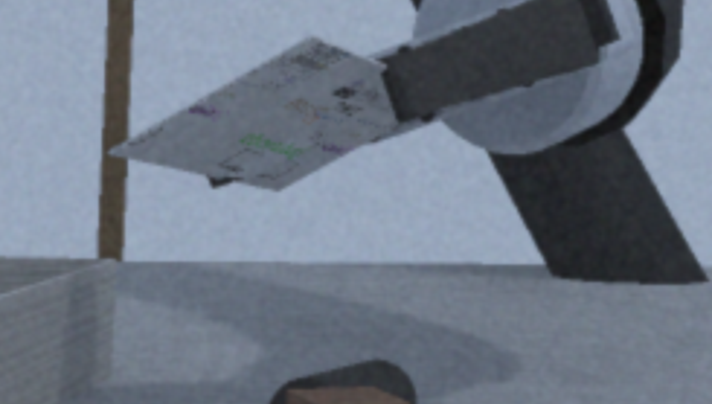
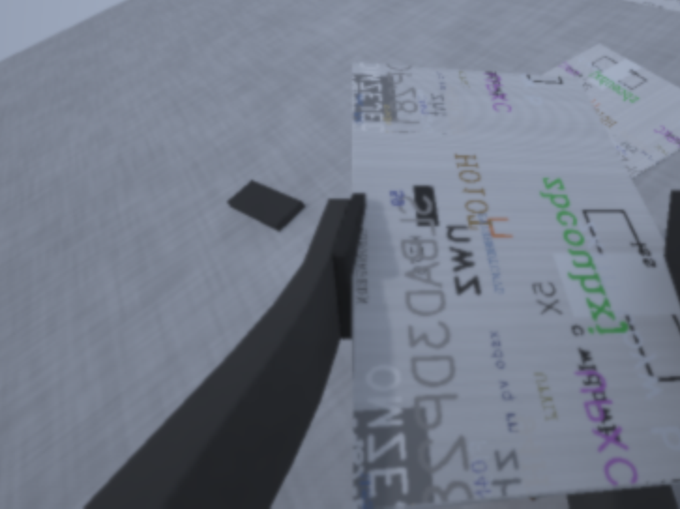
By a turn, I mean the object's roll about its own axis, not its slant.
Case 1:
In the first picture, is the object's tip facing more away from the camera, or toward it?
toward
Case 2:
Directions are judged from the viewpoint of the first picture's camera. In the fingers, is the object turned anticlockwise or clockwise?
anticlockwise
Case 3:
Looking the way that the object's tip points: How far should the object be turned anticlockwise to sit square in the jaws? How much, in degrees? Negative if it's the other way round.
11.9
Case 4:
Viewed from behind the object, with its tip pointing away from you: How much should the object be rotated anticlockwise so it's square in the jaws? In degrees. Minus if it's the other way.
11.9
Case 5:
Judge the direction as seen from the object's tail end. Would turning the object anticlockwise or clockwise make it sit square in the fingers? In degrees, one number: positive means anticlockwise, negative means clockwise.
11.9
